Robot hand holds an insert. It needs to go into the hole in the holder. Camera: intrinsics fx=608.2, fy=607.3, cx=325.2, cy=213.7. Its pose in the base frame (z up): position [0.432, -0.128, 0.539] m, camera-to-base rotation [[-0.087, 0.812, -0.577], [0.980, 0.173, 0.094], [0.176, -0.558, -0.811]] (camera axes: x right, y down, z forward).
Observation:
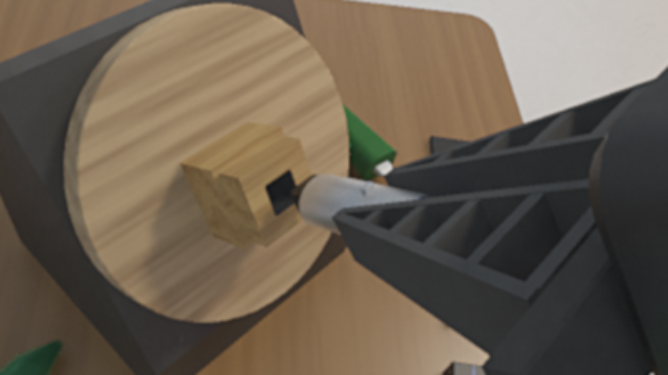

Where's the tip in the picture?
(300, 194)

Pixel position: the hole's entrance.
(283, 192)

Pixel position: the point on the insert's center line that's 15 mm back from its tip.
(335, 203)

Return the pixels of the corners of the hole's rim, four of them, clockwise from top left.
(264, 186), (290, 169), (300, 198), (276, 216)

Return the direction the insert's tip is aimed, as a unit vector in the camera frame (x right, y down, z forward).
[-0.67, -0.19, 0.72]

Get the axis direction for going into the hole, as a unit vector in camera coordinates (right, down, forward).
[-0.67, -0.18, 0.72]

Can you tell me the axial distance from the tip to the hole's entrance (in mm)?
3.6 mm

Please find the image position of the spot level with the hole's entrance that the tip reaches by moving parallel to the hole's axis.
(292, 192)

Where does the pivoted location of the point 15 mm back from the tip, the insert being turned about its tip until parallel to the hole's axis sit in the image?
(335, 203)

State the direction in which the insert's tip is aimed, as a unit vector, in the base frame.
[-0.51, -0.62, -0.60]

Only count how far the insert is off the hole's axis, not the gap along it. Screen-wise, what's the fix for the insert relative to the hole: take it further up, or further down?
Take it further down on the screen.

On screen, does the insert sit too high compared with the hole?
Yes

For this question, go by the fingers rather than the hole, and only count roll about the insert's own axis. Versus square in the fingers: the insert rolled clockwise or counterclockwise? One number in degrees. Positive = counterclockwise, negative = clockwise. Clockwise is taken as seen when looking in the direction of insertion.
+3

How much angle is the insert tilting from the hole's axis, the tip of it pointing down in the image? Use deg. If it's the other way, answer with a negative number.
0

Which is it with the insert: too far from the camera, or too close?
Too far from the camera, 3.6 mm.

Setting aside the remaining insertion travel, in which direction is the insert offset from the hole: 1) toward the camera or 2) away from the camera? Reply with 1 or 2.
2

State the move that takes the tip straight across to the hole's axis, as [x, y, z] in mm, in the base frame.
[1.8, -2.9, 1.5]
